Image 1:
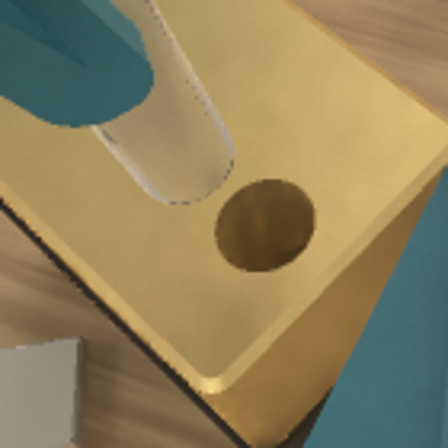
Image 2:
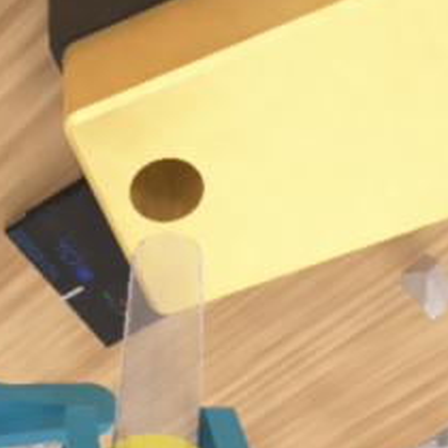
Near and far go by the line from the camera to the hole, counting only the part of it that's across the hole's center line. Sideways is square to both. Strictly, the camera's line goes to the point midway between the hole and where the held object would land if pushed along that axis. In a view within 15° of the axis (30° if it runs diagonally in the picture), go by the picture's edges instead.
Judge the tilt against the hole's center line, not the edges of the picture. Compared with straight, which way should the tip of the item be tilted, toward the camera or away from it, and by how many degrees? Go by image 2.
Toward the camera, 2°
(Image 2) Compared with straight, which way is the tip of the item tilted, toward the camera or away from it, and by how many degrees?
Away from the camera, 2°
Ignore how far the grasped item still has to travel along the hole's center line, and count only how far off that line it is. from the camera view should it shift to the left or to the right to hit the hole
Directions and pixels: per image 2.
to the right
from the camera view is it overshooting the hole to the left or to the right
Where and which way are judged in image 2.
to the left
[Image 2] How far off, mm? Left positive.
1.8 mm
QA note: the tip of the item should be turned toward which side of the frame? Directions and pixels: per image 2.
Left
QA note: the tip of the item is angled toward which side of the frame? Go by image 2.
Right
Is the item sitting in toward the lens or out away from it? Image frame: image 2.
in
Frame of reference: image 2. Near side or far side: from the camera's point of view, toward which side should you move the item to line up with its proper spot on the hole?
Far side
